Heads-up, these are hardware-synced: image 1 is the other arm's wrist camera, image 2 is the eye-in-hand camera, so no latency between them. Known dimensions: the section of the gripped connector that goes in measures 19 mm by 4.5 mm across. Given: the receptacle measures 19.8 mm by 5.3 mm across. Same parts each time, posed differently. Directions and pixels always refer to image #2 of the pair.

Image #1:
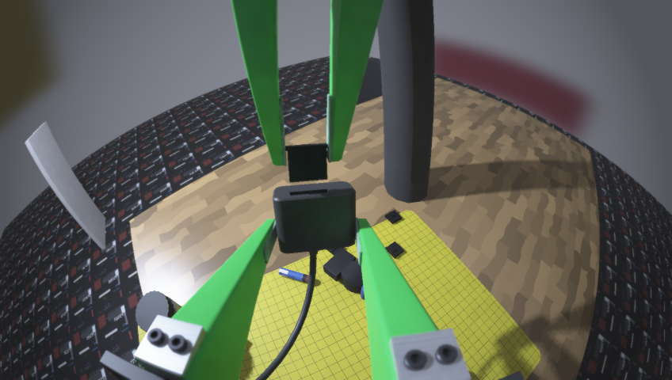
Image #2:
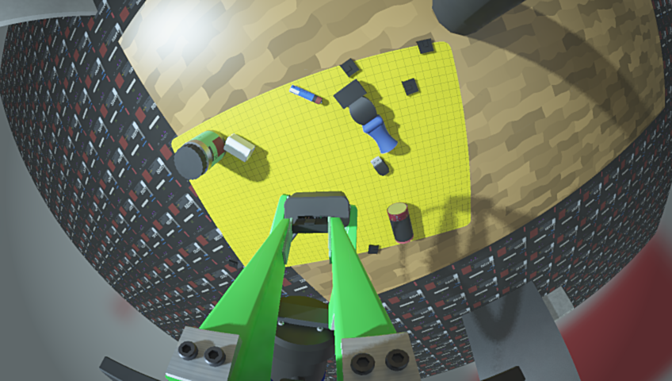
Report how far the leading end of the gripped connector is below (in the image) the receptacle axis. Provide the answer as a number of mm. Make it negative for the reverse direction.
0.0

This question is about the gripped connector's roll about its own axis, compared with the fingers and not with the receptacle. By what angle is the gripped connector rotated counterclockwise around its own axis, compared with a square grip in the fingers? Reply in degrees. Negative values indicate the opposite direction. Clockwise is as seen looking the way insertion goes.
0.0
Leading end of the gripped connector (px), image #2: x=312, y=221
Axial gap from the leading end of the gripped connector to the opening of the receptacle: 6.5 mm

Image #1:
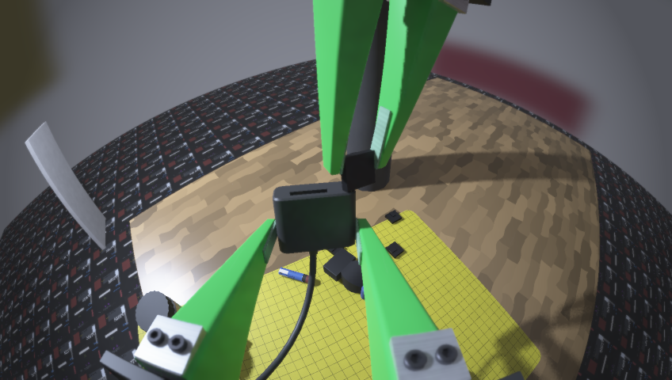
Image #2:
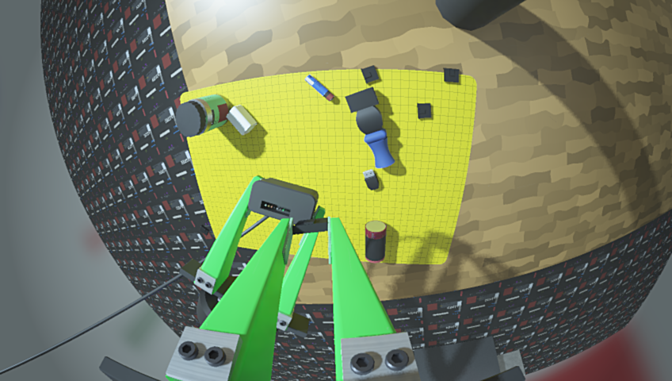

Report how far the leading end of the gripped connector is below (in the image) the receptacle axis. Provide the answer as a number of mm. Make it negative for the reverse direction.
8.3

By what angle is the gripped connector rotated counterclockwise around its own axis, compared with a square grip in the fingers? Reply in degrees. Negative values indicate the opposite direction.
6.3
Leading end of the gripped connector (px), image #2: x=314, y=222
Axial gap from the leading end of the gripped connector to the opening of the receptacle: 1.1 mm

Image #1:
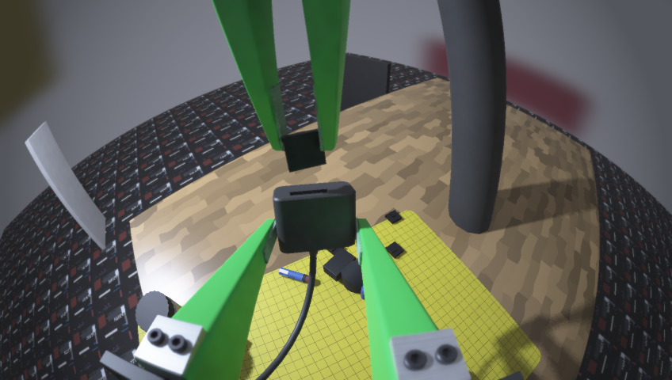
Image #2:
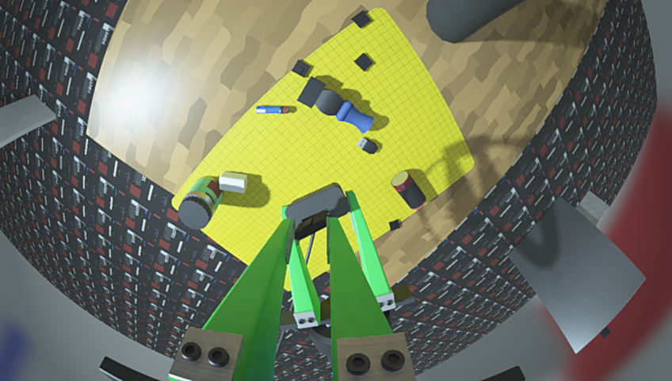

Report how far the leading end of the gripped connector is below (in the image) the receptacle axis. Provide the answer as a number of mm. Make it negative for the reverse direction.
-1.7

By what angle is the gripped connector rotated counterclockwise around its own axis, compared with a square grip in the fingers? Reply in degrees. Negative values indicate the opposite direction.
28.7
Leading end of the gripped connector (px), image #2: x=313, y=219
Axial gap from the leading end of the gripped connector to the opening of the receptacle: 12.8 mm

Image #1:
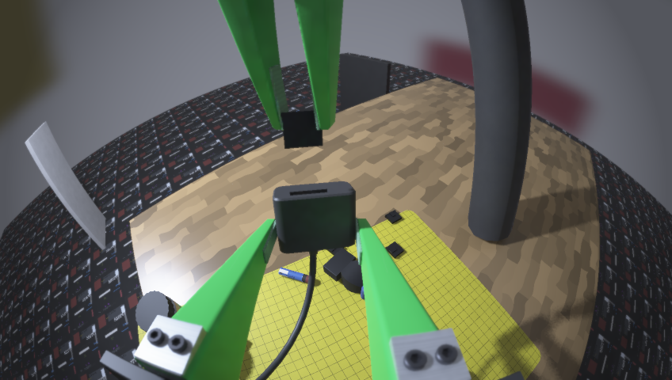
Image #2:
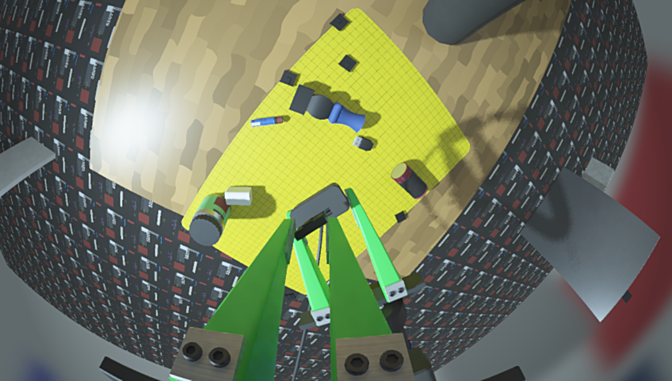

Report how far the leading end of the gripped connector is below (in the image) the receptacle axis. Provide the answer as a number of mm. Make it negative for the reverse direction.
-1.9

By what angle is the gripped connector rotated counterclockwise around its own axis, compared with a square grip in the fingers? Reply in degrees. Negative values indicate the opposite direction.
31.6
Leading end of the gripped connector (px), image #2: x=312, y=222
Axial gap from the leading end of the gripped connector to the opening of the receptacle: 23.0 mm
